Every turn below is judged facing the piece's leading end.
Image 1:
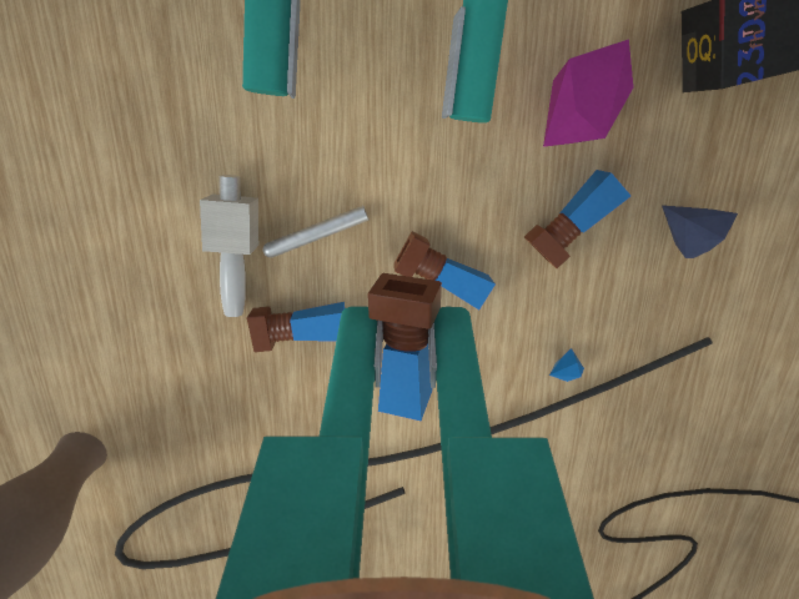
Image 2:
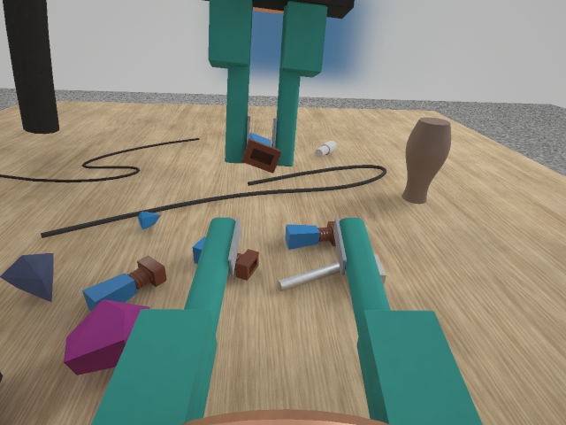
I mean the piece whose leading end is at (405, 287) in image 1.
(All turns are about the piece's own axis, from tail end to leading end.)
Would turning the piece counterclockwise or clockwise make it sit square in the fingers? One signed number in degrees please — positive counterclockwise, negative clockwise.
16.8
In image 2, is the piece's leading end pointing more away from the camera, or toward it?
toward
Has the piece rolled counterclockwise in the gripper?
no
